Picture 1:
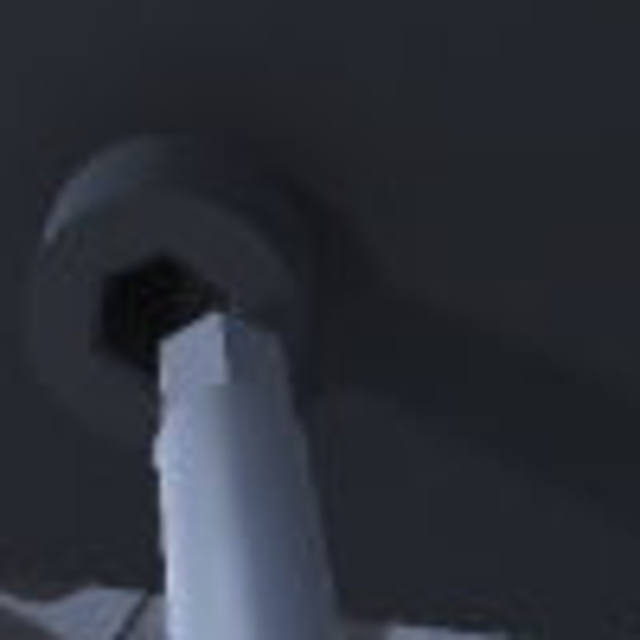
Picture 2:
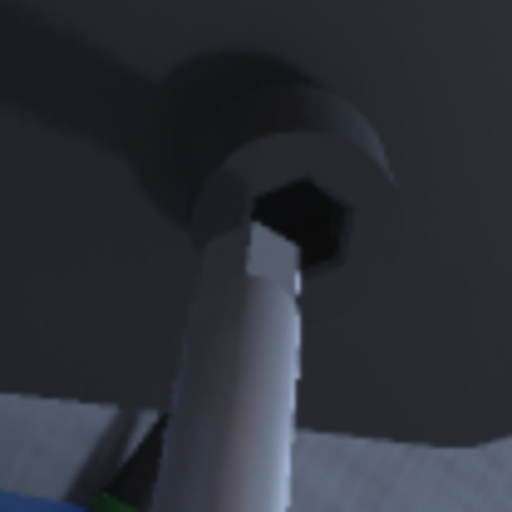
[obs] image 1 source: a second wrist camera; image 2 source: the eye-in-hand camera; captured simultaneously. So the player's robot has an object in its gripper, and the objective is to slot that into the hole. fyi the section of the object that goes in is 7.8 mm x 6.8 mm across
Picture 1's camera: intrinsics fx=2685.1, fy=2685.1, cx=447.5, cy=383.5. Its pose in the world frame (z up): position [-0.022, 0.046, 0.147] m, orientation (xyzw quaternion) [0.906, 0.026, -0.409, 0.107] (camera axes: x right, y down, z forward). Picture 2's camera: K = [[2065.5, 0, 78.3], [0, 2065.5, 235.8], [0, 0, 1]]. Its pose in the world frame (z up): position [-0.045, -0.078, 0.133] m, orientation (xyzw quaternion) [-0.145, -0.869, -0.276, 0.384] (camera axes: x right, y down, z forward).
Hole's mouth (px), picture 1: x=162, y=323
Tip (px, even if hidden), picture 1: x=220, y=369
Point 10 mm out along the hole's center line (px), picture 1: x=144, y=394
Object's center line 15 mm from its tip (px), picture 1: x=236, y=491
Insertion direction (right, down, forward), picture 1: [0.00, -0.41, 0.91]
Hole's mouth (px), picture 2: x=296, y=230
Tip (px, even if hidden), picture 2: x=251, y=266
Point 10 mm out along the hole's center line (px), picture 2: x=310, y=286
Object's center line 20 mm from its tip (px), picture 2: x=235, y=390
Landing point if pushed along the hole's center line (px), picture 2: x=245, y=230
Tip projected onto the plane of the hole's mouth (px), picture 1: x=229, y=323
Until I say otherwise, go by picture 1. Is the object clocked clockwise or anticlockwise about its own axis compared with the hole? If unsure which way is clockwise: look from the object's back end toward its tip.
Anticlockwise
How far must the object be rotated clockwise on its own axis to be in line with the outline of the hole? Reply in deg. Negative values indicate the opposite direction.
+8
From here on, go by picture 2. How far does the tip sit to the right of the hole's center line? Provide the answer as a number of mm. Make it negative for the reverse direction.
-3.8
